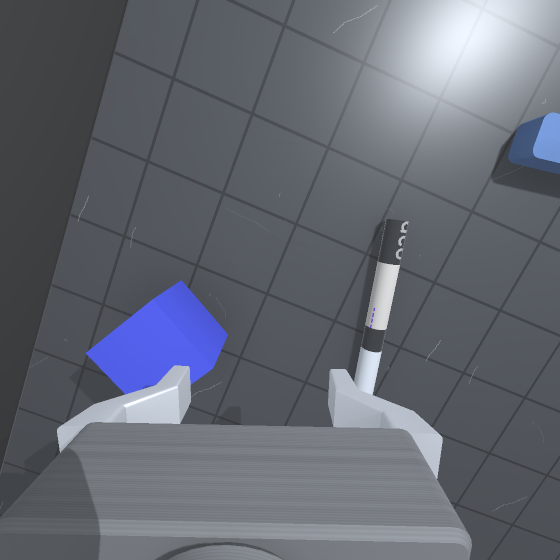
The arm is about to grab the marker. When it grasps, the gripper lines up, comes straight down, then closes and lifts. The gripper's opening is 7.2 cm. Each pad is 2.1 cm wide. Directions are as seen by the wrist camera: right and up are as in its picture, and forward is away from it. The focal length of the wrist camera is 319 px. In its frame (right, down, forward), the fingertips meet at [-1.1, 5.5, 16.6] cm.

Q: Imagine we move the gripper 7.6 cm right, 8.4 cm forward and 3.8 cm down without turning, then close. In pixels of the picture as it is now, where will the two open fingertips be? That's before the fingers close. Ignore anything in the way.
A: [317, 397] and [409, 399]

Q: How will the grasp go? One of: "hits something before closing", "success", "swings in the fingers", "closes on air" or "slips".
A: closes on air

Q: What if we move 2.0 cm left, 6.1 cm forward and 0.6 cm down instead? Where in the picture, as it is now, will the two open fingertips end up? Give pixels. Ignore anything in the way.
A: [186, 365] and [287, 367]

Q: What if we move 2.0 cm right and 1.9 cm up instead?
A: [227, 348] and [366, 351]

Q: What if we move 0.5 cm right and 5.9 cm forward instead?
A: [221, 357] and [323, 359]

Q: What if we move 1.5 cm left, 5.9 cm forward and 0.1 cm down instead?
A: [192, 358] and [294, 361]

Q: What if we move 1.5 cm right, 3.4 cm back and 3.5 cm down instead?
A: [204, 495] and [378, 498]

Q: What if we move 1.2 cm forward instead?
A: [196, 377] and [325, 380]

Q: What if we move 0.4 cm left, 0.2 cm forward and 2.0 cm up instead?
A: [183, 345] and [320, 348]

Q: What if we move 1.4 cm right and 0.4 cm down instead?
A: [217, 392] and [355, 395]
